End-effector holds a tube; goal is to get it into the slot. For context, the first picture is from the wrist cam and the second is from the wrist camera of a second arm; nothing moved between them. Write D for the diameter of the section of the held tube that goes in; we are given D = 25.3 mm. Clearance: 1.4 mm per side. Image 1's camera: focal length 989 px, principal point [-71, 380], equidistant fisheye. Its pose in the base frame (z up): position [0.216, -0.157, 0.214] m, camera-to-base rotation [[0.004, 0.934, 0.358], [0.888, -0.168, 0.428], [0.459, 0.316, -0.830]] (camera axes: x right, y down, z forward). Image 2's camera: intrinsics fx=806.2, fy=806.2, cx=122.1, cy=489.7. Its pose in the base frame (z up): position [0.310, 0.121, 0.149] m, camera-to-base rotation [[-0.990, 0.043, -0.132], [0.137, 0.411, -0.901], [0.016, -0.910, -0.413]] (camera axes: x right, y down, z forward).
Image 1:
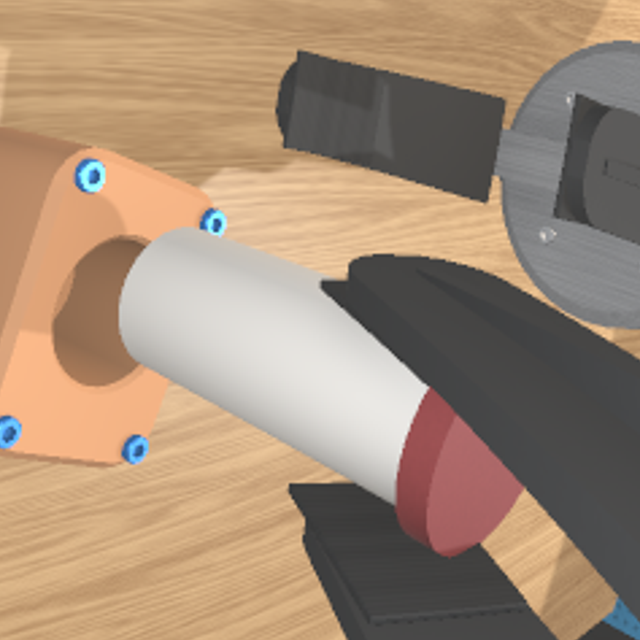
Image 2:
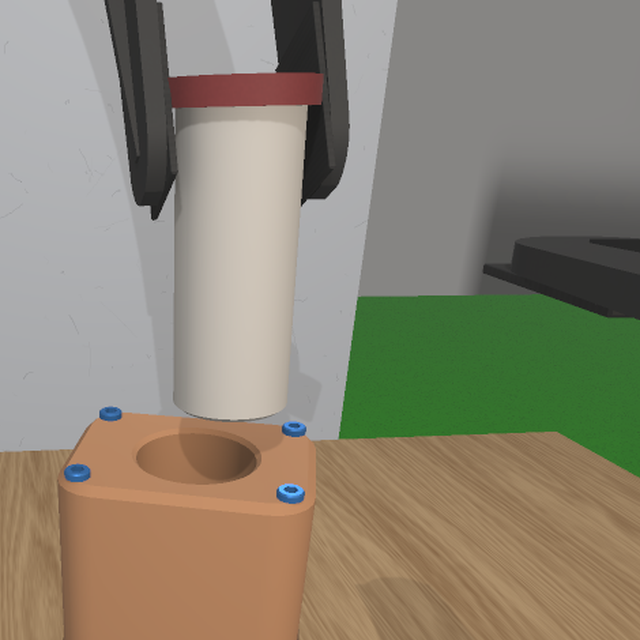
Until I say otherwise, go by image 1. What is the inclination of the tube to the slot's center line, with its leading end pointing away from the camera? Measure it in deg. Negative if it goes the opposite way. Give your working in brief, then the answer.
Leading end at [172, 297]
50 mm back along its center line: [404, 405]
If it were straight, that would be at [417, 396]
The difference has a component of 8.2 px towards the camera
At about 3.17 px/mm, that's 8.2 / 3.17 = 2.6 mm
Its tail end leans asin(2.6 / 50) = 3° that way, so its leading end points away from the camera
Answer: 3
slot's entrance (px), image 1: [116, 315]
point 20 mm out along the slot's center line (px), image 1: [194, 349]
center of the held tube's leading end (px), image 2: [229, 404]
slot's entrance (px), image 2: [196, 454]
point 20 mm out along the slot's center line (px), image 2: [200, 372]
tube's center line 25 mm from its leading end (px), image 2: [233, 292]
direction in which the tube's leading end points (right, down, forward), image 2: [0.02, 0.91, 0.42]
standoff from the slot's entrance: 12.5 mm
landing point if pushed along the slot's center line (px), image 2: [226, 454]
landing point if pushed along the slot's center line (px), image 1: [124, 279]
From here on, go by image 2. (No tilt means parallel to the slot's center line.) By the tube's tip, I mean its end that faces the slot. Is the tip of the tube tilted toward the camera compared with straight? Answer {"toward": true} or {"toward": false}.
{"toward": true}
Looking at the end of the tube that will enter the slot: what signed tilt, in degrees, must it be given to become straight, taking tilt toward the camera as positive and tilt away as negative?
-3°
